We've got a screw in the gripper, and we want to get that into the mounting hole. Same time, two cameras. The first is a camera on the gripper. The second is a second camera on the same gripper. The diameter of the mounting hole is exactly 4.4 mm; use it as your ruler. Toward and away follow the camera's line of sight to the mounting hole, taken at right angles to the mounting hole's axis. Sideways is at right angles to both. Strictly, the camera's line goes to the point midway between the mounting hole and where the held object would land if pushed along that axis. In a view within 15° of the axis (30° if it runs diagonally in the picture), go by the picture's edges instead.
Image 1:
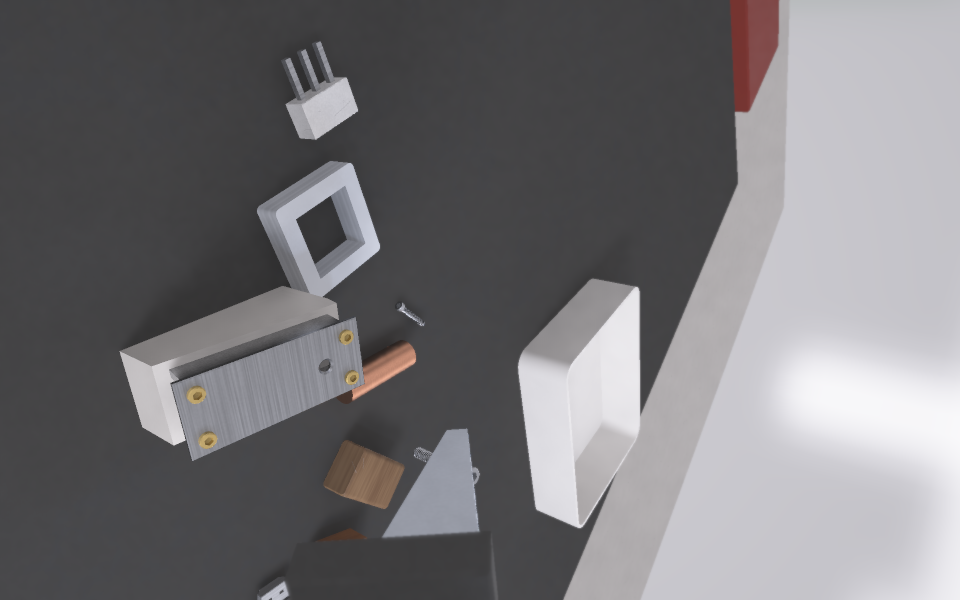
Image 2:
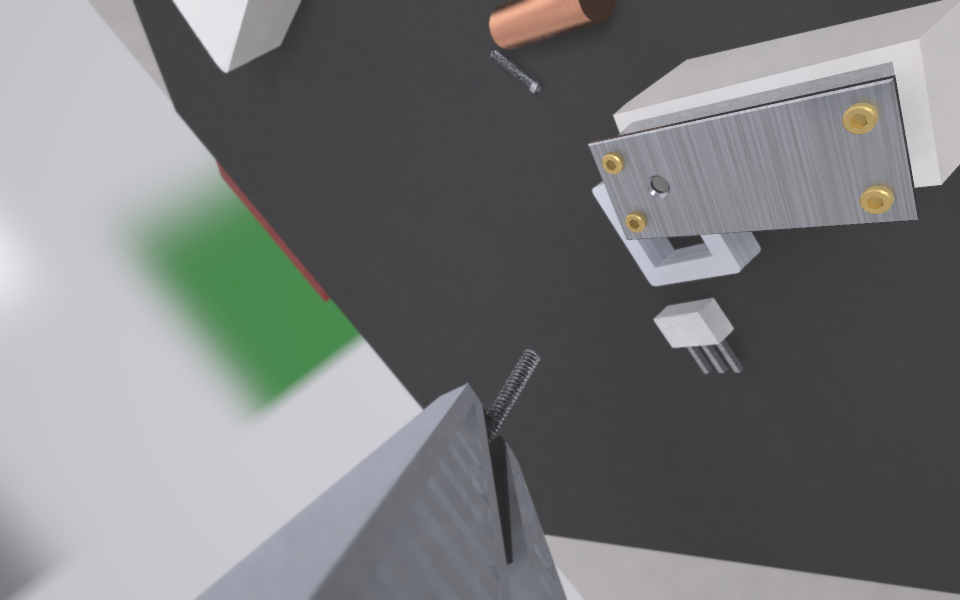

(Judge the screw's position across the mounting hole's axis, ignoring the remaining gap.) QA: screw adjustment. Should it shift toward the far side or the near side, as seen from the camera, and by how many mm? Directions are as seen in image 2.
Far side, 6 mm
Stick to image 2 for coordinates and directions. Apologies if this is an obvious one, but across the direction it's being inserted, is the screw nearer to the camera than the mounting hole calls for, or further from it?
nearer
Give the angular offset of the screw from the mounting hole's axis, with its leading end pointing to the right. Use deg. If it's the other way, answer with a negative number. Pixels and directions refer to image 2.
-9
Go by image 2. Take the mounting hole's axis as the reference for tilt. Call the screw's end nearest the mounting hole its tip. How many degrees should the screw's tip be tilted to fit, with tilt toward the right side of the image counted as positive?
9°
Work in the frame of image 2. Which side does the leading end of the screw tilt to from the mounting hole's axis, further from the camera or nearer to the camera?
Nearer
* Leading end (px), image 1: (417, 452)
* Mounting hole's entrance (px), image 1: (326, 366)
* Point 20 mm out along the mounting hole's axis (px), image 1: (358, 387)
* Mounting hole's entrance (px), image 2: (658, 186)
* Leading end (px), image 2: (532, 354)
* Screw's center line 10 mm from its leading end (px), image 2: (503, 402)
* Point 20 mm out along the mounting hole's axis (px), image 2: (615, 233)
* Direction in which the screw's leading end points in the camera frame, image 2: [0.50, -0.74, 0.45]
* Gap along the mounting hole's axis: 60 mm
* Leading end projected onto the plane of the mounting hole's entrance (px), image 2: (685, 179)
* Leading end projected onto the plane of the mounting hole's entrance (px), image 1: (307, 376)
